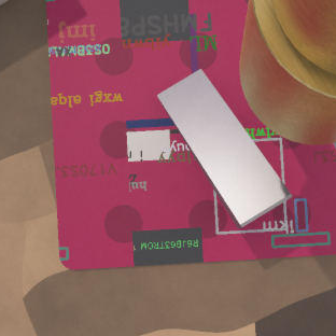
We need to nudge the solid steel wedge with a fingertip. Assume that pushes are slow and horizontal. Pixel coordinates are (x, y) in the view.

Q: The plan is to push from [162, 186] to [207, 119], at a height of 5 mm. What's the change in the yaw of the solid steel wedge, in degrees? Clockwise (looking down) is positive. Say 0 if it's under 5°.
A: 27
